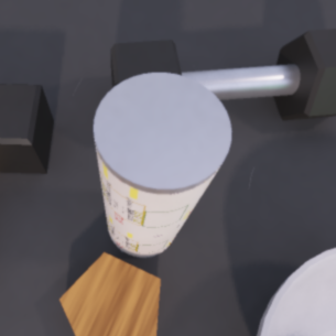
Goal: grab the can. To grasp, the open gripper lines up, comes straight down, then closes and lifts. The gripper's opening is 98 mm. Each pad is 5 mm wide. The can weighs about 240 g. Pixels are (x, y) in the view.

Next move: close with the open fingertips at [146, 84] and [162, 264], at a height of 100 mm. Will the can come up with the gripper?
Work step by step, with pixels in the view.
Way in: clear.
The fingers overlap it by 34 mm from their tips.
Width at the pads: 52 mm
Once gripped, the pads press on it head-on.
Weight: about 240 g
Center of mass: [148, 192], 1 mm horizontally from the middle of where it's gripped
The pads can hold that.
Answer: Yes.
